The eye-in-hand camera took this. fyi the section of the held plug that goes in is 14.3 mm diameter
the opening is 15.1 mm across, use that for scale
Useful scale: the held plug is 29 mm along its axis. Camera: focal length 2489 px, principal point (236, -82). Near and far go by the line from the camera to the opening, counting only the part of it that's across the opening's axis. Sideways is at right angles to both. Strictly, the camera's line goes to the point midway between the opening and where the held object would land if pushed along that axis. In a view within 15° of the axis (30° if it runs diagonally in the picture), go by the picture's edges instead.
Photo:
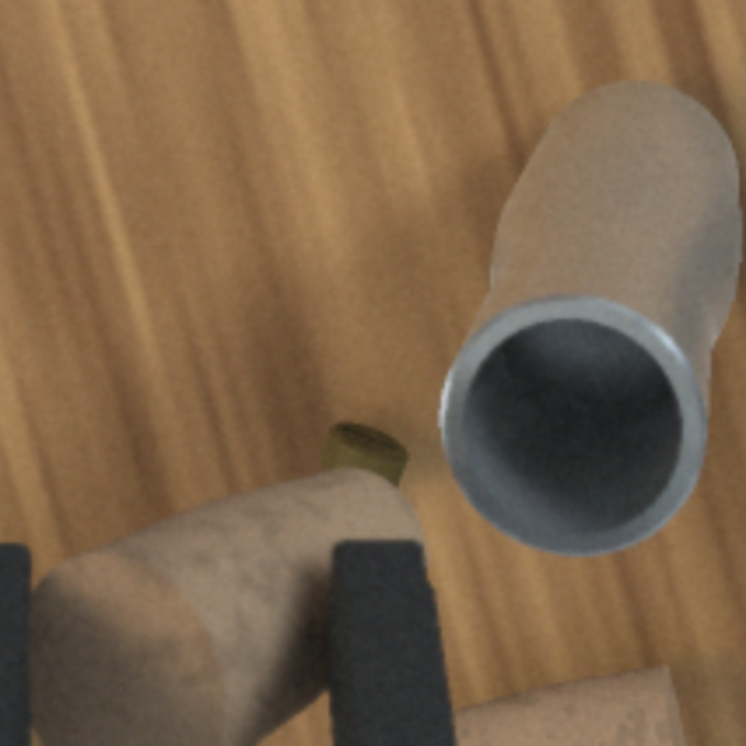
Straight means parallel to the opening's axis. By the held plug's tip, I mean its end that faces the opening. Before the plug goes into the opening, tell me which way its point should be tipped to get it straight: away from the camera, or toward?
Away
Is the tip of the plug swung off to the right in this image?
Yes.
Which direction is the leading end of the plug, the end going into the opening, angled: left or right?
right
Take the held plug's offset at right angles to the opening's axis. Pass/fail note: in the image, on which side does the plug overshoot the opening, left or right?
Left
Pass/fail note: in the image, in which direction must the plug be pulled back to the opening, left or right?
Right
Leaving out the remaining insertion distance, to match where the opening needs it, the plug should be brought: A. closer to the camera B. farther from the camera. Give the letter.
A
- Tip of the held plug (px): (358, 545)
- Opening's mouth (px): (571, 426)
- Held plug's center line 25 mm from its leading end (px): (153, 660)
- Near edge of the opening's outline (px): (611, 327)
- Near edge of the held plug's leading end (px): (380, 476)
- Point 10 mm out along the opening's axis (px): (561, 465)
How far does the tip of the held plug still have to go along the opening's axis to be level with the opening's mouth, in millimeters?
Hard to tell from nearly end-on: probably 0 to 17 mm. A side view would settle it.
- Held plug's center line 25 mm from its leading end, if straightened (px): (295, 671)
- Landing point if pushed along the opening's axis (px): (365, 532)
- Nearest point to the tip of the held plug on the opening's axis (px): (568, 438)
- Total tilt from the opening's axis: 21°
